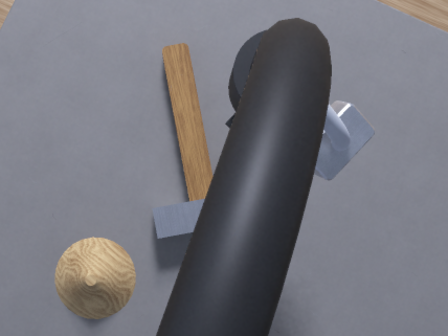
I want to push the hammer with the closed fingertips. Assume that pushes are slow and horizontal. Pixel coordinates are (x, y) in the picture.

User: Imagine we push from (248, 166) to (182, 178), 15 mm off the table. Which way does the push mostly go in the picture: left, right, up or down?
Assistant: left

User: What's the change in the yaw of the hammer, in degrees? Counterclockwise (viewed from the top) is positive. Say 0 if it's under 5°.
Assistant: 40
